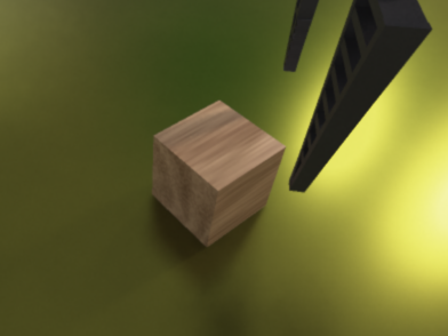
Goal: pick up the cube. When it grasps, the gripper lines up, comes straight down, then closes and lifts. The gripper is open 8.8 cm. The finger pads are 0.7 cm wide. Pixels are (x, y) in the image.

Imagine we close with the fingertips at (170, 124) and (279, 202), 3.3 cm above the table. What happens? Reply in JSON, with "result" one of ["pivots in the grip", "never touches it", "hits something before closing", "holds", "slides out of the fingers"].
{"result": "holds"}
